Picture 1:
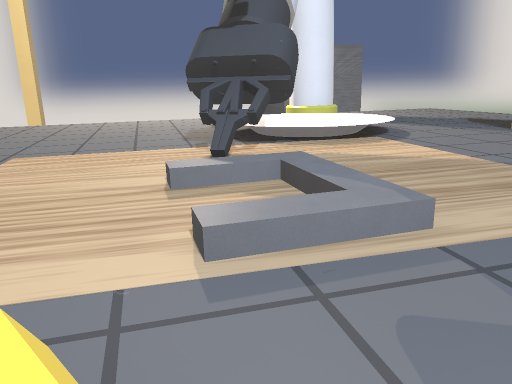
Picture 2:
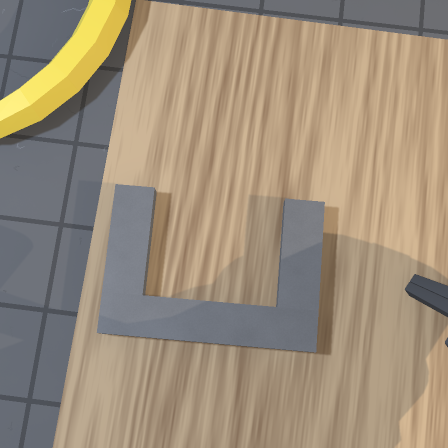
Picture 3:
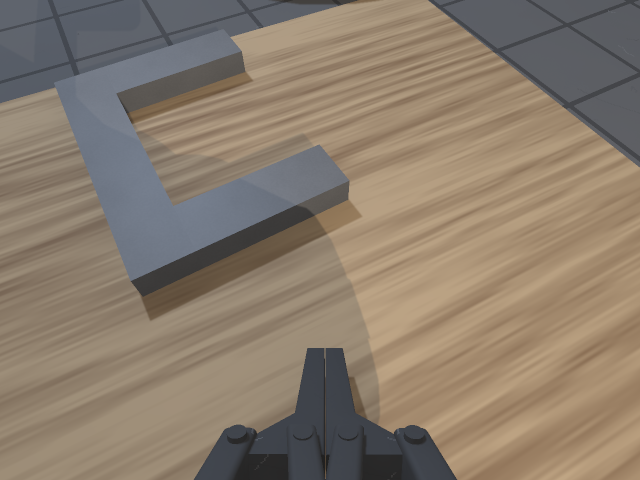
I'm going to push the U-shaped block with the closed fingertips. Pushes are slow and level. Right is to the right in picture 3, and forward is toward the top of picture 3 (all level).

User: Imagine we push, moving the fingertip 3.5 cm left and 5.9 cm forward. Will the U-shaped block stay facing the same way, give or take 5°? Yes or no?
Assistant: Yes
